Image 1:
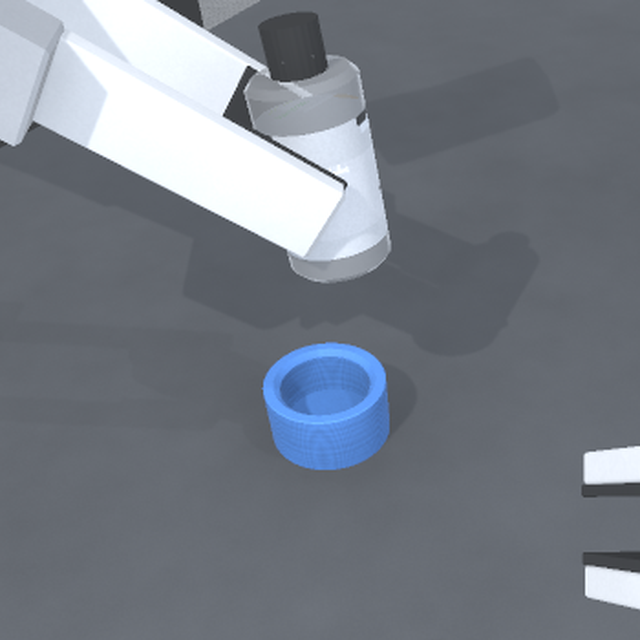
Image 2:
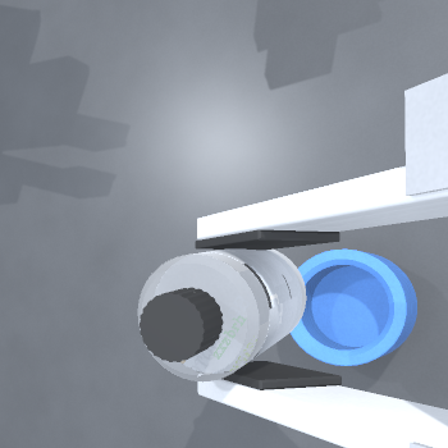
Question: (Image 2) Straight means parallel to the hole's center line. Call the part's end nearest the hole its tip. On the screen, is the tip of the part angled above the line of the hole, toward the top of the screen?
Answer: Yes
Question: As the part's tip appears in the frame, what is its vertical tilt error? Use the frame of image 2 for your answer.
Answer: Tip tilted up
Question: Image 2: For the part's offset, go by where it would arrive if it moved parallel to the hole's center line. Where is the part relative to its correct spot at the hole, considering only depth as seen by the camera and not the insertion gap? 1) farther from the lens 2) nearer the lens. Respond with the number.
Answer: 1
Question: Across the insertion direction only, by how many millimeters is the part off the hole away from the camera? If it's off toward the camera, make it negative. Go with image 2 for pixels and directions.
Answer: +11 mm
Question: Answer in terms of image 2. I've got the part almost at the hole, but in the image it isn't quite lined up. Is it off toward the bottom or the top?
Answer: top
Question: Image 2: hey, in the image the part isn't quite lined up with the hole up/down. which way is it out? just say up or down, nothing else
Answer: up
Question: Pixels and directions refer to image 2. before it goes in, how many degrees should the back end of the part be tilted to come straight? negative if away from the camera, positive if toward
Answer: -6°
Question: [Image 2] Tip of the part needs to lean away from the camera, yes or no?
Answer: No
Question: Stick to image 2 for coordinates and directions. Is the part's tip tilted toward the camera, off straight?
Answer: No.
